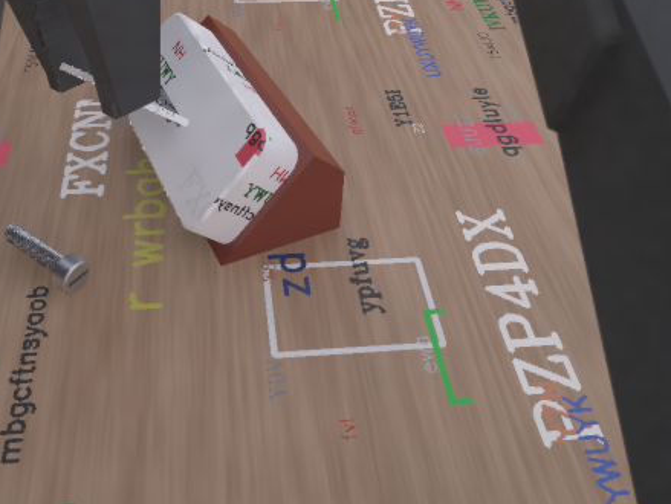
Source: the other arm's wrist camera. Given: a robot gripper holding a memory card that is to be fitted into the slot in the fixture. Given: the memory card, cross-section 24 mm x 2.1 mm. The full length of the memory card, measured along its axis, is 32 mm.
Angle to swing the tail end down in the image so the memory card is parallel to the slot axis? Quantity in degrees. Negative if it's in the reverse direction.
-1.2

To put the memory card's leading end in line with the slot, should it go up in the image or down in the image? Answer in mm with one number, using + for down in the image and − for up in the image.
-3.3

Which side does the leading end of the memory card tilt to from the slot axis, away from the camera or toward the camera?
Away

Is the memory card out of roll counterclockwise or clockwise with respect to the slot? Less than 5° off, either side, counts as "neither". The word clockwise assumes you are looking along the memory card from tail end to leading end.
Counterclockwise

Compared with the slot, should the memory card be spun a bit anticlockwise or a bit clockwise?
clockwise

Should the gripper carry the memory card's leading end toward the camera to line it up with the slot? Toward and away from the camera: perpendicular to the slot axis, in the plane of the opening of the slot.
No

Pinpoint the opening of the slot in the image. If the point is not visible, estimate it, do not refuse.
(167, 102)

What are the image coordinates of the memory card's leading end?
(164, 113)

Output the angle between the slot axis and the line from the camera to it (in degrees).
54.7°

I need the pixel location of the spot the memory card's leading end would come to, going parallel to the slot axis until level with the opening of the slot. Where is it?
(166, 114)
